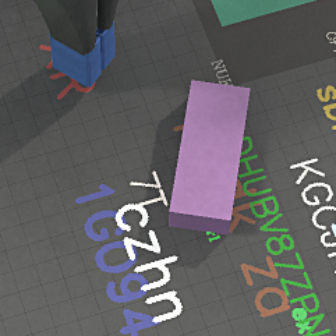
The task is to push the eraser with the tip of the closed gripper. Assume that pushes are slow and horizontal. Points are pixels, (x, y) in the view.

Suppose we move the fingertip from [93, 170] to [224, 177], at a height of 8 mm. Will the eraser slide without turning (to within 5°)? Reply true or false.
false
